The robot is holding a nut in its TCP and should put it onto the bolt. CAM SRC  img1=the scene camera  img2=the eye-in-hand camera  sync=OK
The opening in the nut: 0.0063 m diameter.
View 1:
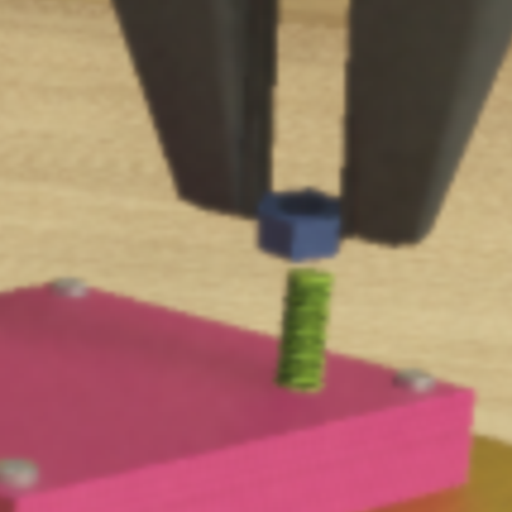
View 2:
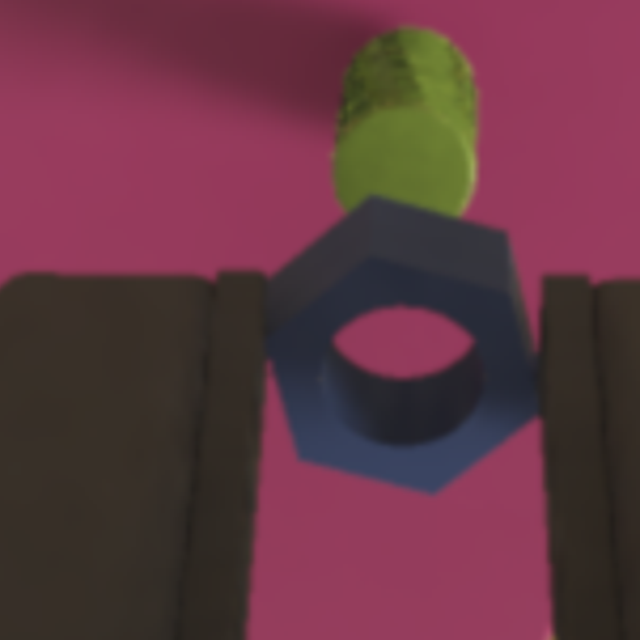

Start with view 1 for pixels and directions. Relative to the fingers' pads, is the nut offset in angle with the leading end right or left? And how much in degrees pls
Unclear from this view: somewhere between 13° left and 15° right. I'd look again from closer, or from another side.
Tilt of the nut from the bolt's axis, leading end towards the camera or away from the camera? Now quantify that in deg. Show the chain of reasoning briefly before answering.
If it were straight, the nut would be seen about 78° from end-on
It's seen about 66° from end-on
Its tail end leans 78 - 66 = 12° towards the camera, so its leading end points away from the camera
=> away, 12°
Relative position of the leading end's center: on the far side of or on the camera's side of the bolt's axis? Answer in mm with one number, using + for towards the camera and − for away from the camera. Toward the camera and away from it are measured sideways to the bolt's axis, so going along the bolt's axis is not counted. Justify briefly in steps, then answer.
View 1: leading end at (300, 245), bolt at (310, 273)
View 2: leading end at (403, 309), bolt at (403, 173)
Let g be the gap along the axis, d the offset away from view 1's camera, and s the offset to the right in view 1
s ≈ -1.5 mm
In view 1 it looks 3.1 mm out along the axis: 0.98 g + 0.21 d = 3.1
In view 2 it looks 5.4 mm out along the axis: 0.27 g - 0.87 d - 0.4 s = 5.4
Solving: g = 4.1 mm, d = -4.3 mm
=> 4.3
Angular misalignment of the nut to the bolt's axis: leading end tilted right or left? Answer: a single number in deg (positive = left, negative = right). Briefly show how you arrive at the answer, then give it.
Leading end at (300, 245)
10 mm back along its center line: (303, 166)
If it were straight, that would be at (309, 161)
The difference has a component of 5.5 px left
At about 8.58 px/mm, that's 5.5 / 8.58 = 0.6 mm
Its tail end leans asin(0.6 / 10) = 3° that way, so its leading end points right
=> -3
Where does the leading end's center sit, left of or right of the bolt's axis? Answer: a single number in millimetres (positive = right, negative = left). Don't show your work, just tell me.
-1.5
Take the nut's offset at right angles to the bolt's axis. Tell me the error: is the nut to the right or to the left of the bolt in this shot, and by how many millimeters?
To the left, 1.5 millimeters
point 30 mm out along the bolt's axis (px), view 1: (338, 23)
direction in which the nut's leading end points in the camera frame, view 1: [-0.07, 0.96, 0.26]
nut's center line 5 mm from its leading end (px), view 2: (402, 377)
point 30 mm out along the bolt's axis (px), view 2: (383, 432)
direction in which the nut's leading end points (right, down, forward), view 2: [0.01, -0.47, 0.88]
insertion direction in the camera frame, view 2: [0.03, -0.26, 0.97]
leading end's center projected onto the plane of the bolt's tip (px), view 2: (405, 278)
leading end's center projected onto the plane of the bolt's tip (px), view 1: (296, 279)
